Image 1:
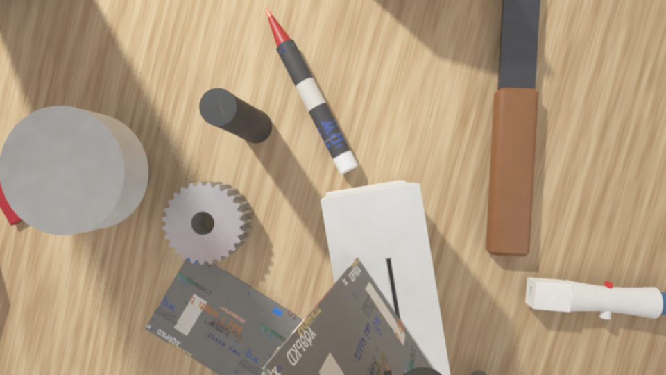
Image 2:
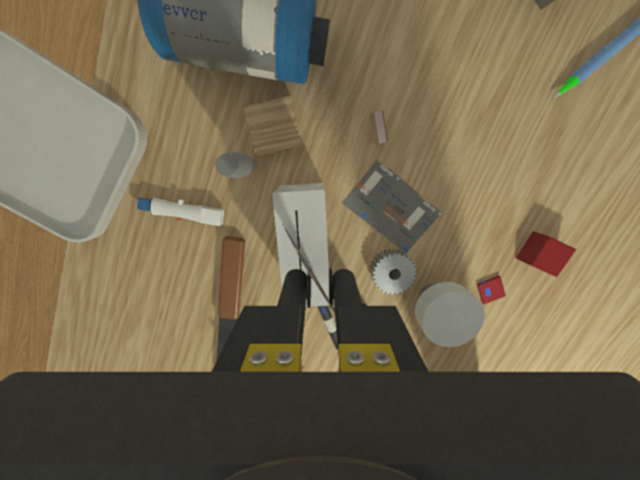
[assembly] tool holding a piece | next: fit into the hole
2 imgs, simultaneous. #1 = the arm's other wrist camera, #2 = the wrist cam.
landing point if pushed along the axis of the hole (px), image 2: (300, 251)
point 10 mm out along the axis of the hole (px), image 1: (403, 337)
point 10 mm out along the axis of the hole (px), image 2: (297, 248)

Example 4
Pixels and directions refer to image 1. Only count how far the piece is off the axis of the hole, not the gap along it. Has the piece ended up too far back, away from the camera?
No

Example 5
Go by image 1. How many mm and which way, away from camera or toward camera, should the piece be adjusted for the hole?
6 mm away from the camera.
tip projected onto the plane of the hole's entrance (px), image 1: (395, 313)
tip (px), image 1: (396, 316)

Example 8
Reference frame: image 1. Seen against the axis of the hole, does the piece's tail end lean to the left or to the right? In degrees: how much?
left, 12 degrees

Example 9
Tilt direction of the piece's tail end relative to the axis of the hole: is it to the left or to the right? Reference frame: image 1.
left
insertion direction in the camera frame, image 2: [-0.02, -0.27, 0.96]
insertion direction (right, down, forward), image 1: [0.04, -0.03, 1.00]
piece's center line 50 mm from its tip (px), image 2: (313, 276)
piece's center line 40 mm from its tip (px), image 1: (383, 368)
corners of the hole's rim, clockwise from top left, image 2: (294, 211), (297, 210), (302, 275), (300, 275)
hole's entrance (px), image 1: (399, 326)

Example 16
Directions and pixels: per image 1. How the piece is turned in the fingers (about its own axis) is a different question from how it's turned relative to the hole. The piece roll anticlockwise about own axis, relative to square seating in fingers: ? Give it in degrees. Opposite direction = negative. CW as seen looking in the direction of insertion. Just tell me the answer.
29
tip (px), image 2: (300, 252)
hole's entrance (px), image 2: (298, 244)

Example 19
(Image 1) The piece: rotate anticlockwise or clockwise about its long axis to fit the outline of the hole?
clockwise

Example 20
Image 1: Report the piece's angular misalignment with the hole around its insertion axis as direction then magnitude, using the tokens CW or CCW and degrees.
CCW 26

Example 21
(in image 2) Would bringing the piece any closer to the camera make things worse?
No

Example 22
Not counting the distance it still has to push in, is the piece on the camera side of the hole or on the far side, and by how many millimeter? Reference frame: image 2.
On the far side, 5 mm.
